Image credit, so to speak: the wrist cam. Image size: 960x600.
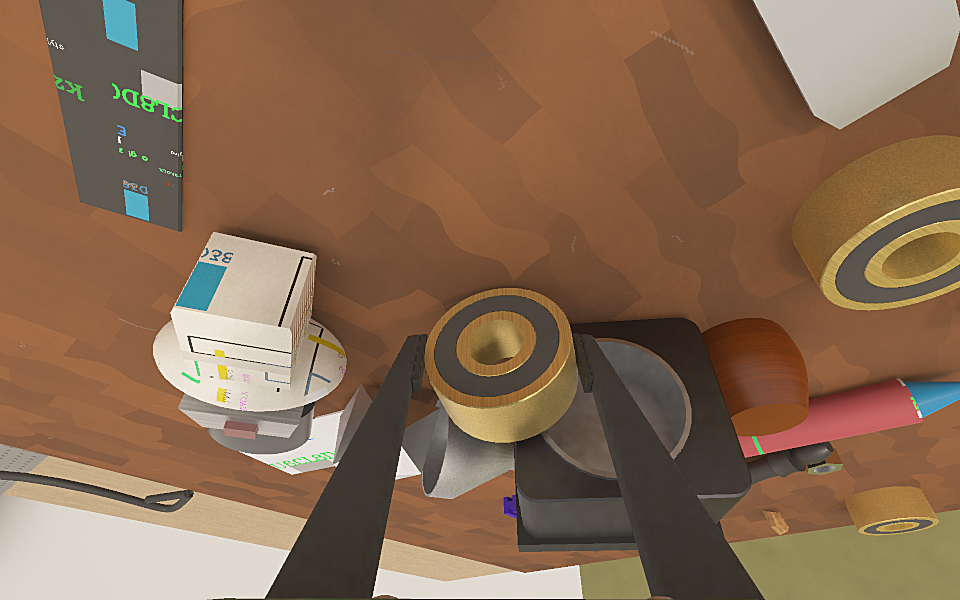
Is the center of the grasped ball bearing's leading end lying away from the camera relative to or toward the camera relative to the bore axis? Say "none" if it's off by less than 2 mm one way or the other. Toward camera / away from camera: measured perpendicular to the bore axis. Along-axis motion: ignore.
Away
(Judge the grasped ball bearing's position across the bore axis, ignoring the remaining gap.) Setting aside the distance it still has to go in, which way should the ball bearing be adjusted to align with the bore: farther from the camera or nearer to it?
Nearer
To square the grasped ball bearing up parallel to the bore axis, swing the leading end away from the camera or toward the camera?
Away
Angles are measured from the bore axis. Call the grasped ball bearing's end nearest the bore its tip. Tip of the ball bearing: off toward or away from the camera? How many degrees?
Toward, 4°
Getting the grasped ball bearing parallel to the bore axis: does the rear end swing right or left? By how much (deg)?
8 deg right
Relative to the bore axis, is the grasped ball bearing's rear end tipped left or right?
Left
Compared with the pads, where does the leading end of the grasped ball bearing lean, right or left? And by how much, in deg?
13 deg right
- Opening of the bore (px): (609, 401)
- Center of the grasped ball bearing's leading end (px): (508, 378)
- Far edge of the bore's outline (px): (607, 341)
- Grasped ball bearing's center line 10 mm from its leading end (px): (501, 359)
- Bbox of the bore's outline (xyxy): [538, 341, 685, 472]
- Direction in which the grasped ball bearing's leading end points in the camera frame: [0.24, 0.68, 0.70]
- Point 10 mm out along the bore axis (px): (613, 384)
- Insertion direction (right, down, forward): [0.11, 0.63, 0.77]
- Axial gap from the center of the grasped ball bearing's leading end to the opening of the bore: 4.3 mm
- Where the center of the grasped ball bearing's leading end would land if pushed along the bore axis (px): (509, 385)
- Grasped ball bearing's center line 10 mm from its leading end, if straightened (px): (506, 361)
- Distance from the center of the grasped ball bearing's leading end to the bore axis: 31.3 mm
